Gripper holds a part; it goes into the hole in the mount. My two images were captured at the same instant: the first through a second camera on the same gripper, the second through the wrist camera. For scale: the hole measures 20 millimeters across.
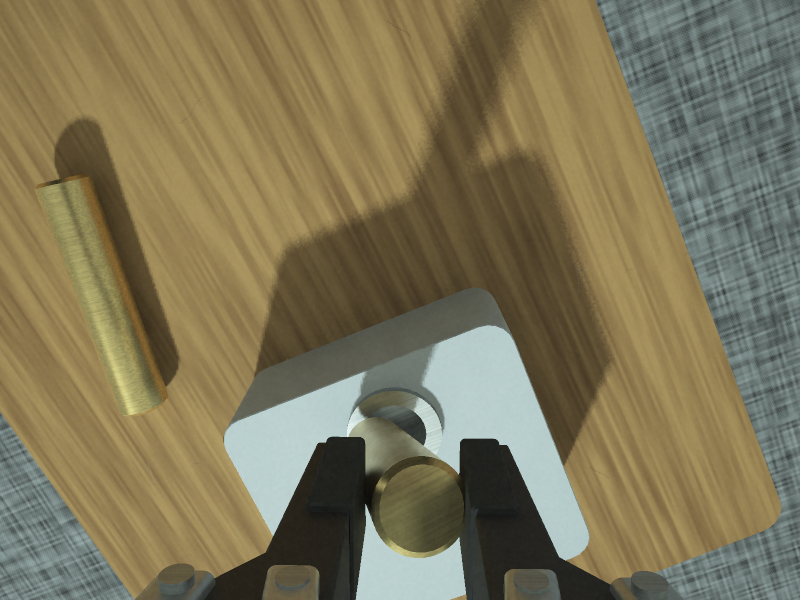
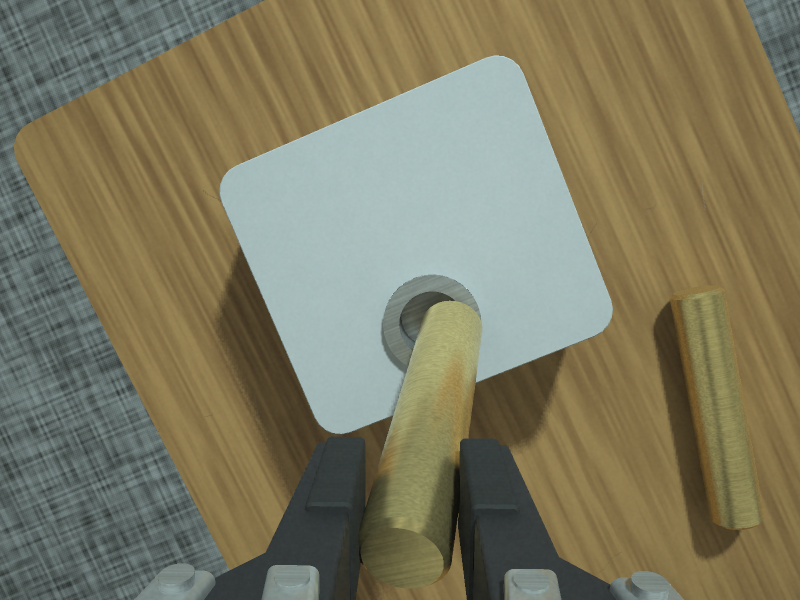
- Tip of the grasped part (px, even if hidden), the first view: (375, 446)
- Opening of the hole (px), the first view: (394, 434)
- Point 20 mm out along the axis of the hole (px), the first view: (393, 468)
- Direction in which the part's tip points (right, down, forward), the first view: [-0.13, 0.09, 0.99]
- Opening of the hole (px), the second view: (432, 324)
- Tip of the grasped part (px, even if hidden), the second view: (452, 325)
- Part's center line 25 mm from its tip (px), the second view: (442, 372)
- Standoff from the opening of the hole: 6.3 mm
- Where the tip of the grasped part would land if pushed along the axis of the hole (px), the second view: (451, 322)
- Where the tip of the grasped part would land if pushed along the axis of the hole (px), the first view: (375, 436)
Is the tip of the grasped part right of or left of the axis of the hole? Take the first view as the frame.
Left
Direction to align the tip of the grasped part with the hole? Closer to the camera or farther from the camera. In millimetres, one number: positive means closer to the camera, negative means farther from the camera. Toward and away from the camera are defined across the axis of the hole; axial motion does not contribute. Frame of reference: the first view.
0.9
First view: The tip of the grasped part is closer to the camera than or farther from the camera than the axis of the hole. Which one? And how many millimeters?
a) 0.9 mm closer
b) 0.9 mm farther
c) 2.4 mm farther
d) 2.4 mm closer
b
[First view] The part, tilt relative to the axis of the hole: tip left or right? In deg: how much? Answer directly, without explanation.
7° left
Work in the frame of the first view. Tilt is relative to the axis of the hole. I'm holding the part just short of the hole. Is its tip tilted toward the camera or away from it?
Away from the camera.
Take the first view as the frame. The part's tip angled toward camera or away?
away
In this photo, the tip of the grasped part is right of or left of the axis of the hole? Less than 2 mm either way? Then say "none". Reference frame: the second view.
Right
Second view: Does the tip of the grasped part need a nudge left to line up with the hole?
Yes
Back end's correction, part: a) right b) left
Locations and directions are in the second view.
a
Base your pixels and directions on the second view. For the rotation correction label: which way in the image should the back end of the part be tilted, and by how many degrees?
Right, 8°
